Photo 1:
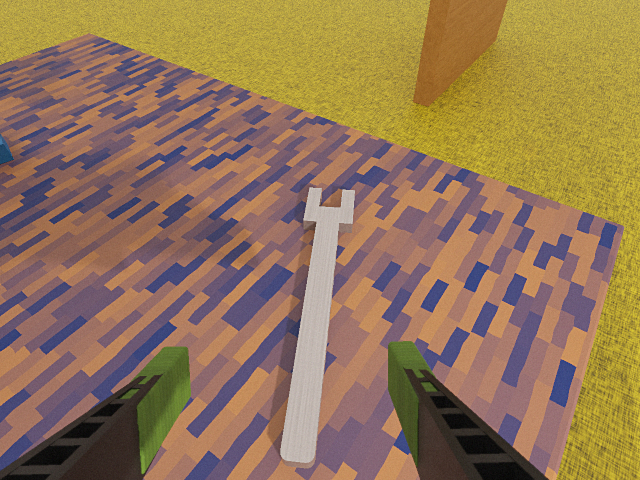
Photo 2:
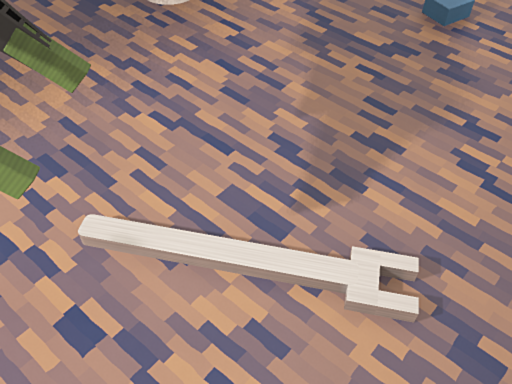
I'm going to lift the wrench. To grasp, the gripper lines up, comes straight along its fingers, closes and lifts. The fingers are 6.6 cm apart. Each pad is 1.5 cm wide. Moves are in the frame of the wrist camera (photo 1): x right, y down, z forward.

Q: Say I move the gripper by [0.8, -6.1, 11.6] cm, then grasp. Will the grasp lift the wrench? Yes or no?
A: No
